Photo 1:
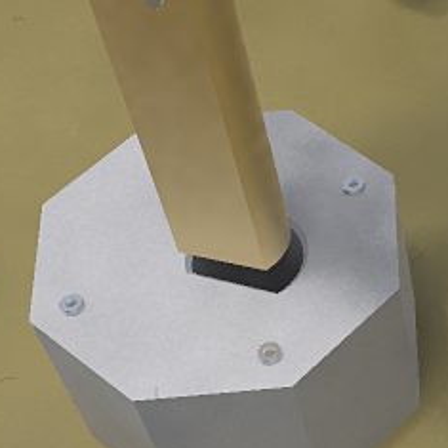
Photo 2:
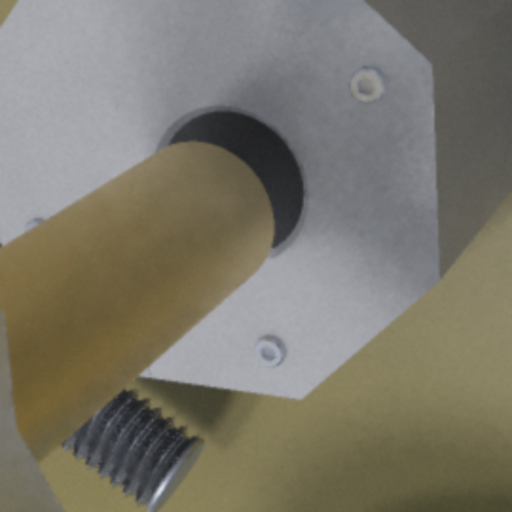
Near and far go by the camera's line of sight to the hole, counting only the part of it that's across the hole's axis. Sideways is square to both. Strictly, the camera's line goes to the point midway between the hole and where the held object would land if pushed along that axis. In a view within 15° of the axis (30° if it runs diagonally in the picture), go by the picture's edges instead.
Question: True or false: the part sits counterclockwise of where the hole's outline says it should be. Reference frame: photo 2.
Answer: True.

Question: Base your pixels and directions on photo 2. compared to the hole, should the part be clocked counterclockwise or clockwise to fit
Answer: clockwise

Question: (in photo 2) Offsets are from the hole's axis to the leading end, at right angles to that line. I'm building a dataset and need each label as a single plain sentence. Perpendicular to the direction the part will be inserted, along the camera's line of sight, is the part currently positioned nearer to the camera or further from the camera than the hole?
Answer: It is positioned further from the camera.

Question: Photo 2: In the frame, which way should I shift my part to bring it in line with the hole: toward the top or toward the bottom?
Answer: top

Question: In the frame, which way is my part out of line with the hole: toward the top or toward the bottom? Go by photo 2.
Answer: bottom

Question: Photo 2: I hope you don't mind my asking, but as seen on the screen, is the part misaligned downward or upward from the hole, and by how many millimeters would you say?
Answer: Downward, 0.9 mm
